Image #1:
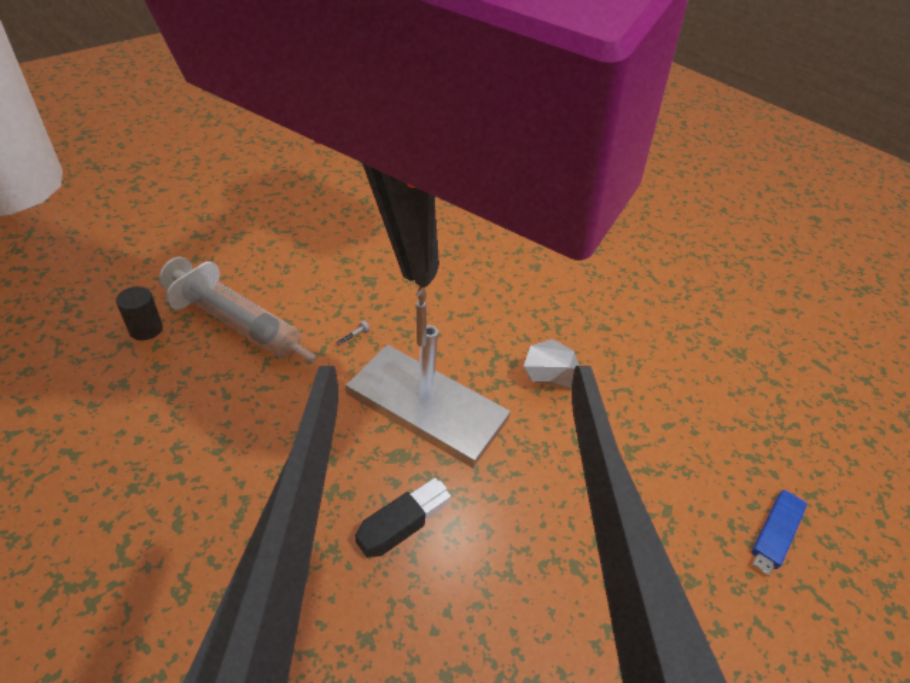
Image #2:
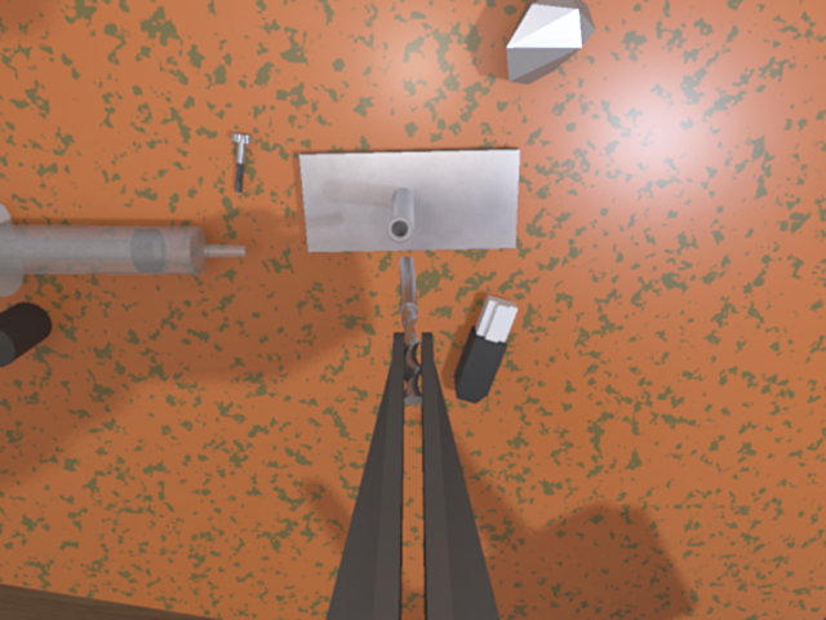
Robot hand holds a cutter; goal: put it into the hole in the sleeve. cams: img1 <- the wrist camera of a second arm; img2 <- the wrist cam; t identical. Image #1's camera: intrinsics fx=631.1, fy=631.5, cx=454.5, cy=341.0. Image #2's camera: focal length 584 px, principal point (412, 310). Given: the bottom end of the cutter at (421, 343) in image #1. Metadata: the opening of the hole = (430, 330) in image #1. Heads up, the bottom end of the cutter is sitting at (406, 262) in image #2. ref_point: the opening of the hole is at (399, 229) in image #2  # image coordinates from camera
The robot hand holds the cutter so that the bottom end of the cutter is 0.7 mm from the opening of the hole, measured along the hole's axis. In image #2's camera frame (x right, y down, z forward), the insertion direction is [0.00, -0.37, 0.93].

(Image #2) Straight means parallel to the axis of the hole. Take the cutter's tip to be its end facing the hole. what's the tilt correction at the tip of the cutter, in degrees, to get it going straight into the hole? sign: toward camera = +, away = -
-8°

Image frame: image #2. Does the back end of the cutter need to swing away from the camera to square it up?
No

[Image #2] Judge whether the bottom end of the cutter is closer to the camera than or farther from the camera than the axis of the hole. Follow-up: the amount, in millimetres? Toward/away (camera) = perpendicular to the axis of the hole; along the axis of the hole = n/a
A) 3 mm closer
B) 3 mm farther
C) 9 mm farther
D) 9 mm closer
C

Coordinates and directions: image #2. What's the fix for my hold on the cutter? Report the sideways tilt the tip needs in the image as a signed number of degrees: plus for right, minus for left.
3°

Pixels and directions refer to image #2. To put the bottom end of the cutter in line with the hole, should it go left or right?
Left

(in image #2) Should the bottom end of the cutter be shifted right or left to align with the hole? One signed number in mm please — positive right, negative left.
-3
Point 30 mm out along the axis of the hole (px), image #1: (433, 281)
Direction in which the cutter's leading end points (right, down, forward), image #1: [-0.04, 0.58, 0.81]
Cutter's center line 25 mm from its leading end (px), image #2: (409, 303)
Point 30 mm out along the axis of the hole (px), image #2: (396, 259)
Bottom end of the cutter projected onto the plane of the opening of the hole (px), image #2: (406, 261)
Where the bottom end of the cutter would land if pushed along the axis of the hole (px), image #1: (421, 344)

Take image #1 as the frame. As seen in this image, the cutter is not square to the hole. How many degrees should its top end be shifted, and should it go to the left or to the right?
2 degrees, to the right

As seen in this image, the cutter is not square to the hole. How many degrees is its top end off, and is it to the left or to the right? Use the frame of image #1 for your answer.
2 degrees, to the left
